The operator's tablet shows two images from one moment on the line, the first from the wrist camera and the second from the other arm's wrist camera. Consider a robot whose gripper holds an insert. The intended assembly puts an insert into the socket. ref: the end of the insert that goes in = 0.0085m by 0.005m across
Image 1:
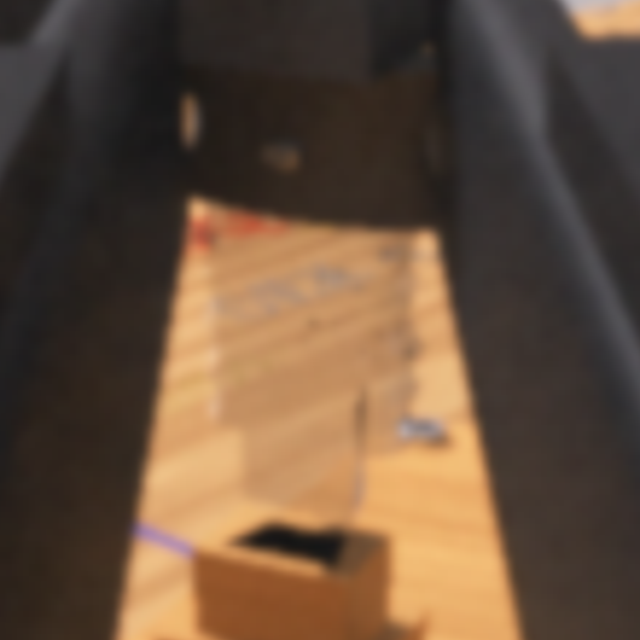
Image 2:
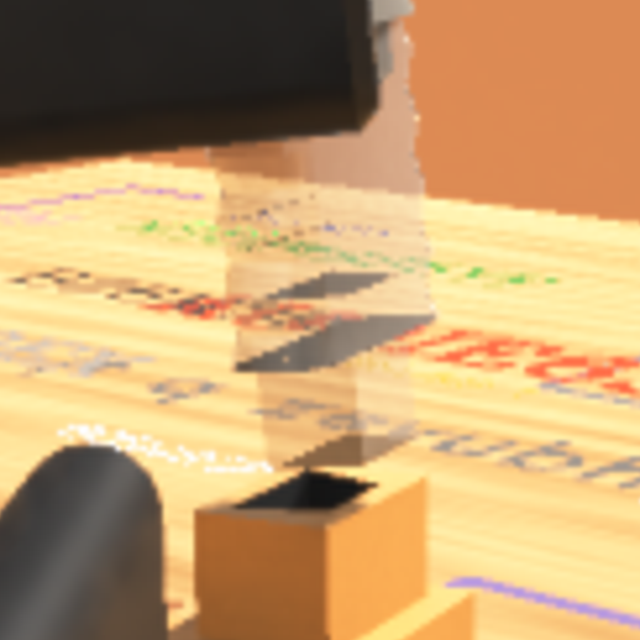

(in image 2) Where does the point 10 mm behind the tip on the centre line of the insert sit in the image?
x=330, y=264
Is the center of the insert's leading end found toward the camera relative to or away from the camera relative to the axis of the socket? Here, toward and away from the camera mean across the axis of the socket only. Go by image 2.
toward
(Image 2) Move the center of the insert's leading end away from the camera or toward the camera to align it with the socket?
away
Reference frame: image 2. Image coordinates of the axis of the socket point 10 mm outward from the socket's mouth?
x=310, y=308
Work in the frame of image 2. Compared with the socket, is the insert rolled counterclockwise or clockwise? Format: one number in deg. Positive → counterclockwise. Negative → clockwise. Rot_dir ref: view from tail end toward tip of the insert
-2
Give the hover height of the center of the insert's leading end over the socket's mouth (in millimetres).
3
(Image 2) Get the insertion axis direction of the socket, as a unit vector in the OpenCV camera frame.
[0.01, 0.98, 0.19]
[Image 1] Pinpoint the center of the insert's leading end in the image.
x=314, y=496
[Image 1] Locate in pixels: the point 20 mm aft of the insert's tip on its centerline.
x=309, y=234
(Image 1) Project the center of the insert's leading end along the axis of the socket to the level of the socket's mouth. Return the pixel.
x=313, y=529
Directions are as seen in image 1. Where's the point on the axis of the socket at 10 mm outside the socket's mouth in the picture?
x=293, y=411
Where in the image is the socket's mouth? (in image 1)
x=293, y=541
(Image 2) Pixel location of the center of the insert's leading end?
x=349, y=451
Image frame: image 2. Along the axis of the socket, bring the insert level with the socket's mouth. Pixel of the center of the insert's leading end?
x=350, y=499
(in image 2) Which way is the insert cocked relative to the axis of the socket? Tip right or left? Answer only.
right
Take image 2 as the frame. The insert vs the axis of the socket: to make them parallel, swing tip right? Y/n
no
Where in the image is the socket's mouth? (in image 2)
x=313, y=492
